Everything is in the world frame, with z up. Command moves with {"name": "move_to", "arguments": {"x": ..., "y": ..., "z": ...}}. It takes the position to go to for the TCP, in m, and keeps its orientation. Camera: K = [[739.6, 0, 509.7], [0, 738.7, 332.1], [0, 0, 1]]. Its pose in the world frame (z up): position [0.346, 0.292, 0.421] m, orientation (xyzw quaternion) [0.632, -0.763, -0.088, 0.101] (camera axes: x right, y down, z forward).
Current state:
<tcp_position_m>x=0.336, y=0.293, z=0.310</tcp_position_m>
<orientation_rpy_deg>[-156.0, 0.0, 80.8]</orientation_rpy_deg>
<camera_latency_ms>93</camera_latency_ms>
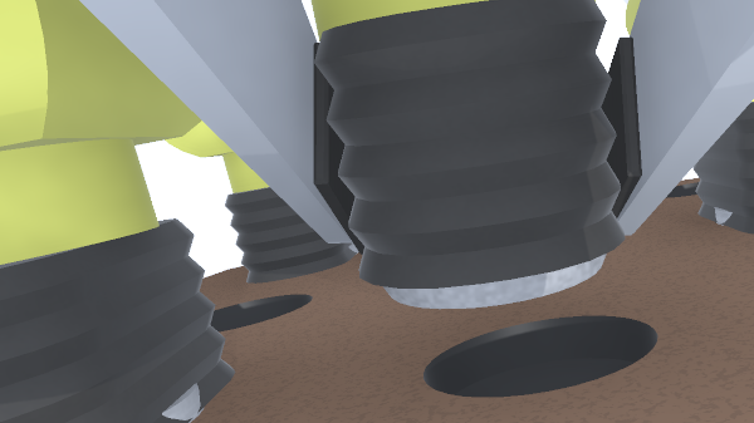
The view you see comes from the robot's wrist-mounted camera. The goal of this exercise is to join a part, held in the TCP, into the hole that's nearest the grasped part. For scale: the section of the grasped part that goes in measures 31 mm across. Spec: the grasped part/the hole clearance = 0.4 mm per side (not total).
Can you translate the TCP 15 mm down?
{"name": "move_to", "arguments": {"x": 0.336, "y": 0.293, "z": 0.295}}
